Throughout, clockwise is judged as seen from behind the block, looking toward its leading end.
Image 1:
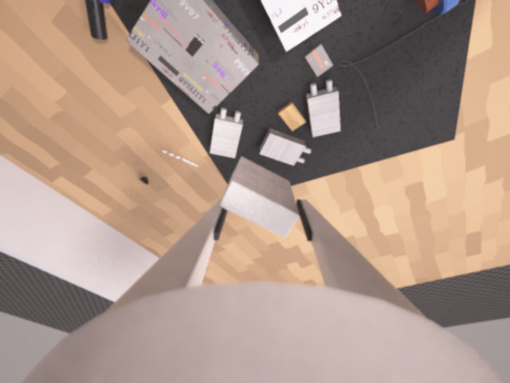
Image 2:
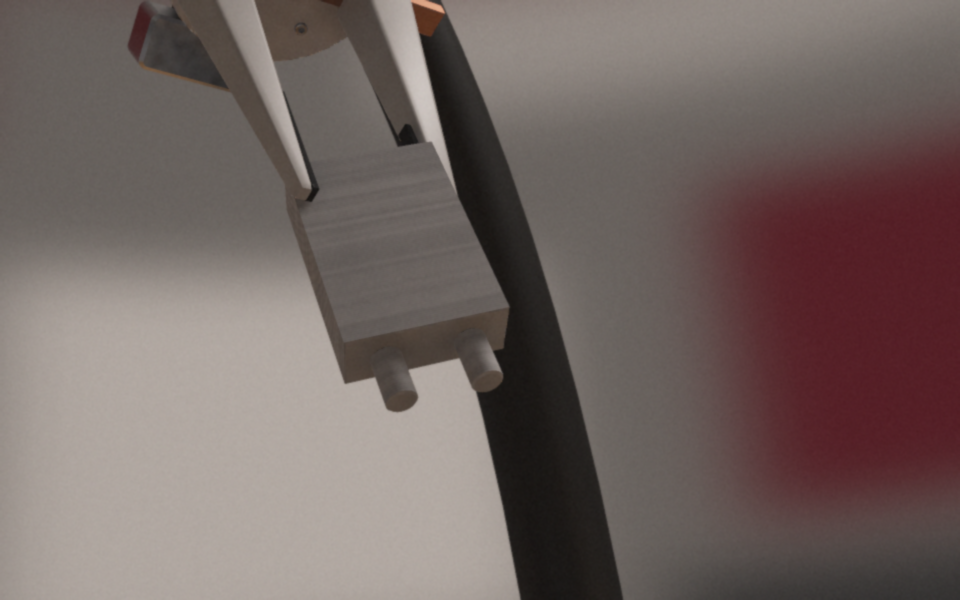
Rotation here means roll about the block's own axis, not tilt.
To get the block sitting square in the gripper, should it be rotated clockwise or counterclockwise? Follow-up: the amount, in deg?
28° counterclockwise
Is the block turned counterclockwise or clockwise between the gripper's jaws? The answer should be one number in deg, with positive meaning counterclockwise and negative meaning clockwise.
-28
